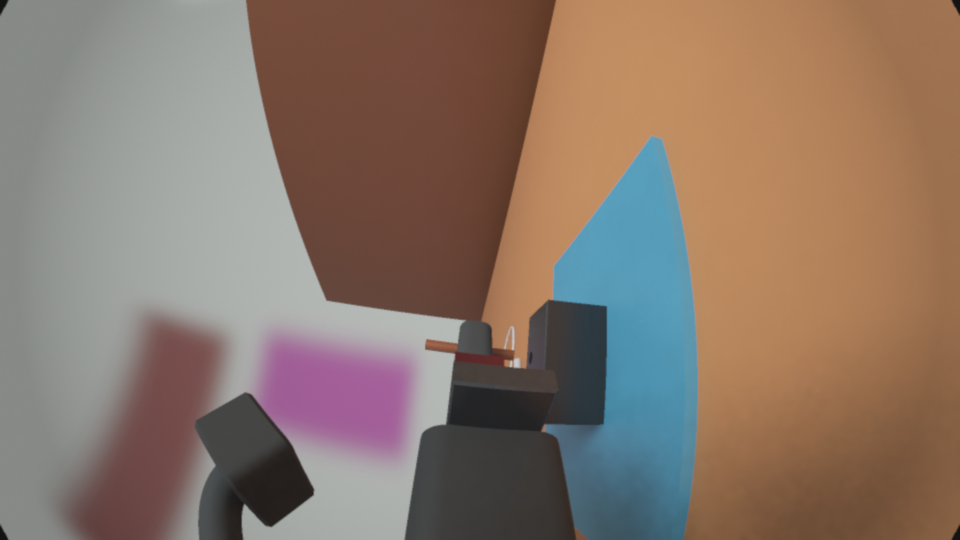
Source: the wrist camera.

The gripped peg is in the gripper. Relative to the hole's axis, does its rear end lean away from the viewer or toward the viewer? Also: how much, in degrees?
away, 3°

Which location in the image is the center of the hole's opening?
(530, 358)

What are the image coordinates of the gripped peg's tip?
(513, 355)

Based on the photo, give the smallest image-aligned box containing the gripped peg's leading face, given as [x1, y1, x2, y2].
[512, 350, 514, 360]

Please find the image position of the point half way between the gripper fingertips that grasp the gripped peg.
(473, 343)

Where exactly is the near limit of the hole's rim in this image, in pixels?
(532, 358)

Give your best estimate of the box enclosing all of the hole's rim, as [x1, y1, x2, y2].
[529, 351, 532, 364]

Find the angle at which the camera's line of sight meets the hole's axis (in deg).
77°

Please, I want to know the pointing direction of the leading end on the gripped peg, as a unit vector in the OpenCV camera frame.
[0.99, 0.12, 0.00]

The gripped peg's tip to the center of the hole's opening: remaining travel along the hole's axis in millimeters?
8.7 mm

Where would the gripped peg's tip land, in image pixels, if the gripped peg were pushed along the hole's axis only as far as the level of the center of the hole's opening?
(530, 357)
